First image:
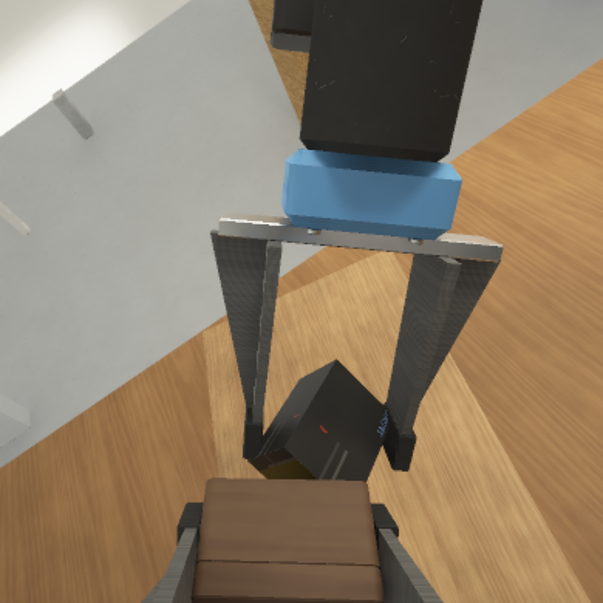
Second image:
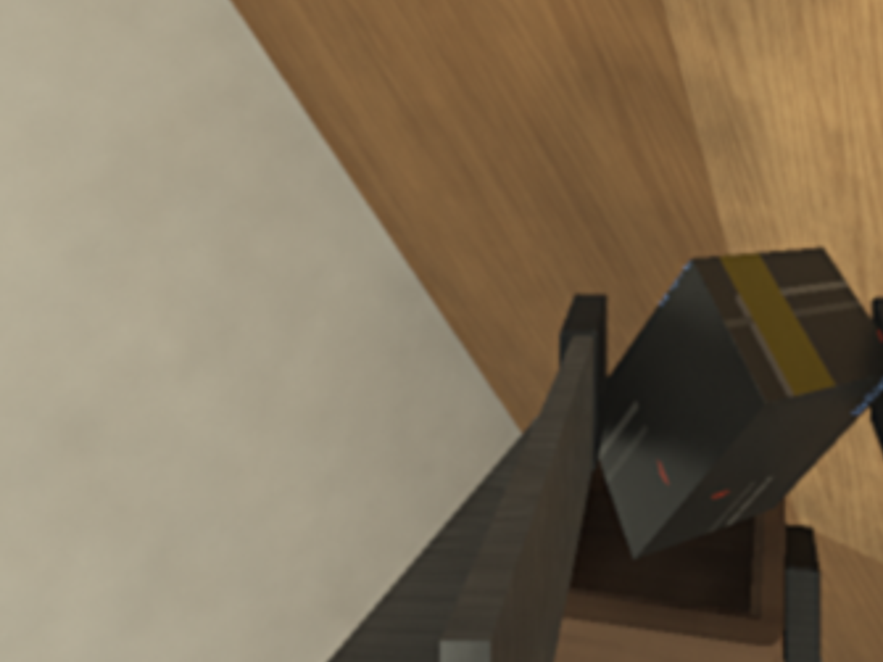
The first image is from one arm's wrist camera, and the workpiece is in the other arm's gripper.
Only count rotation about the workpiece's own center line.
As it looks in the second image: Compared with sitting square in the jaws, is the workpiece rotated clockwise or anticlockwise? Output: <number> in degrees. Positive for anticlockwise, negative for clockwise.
30
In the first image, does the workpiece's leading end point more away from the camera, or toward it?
Toward
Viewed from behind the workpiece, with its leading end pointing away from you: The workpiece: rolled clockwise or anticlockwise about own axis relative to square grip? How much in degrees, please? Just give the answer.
Anticlockwise, 30 deg
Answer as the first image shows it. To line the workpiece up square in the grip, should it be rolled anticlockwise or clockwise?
Anticlockwise
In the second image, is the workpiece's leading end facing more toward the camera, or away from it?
Away
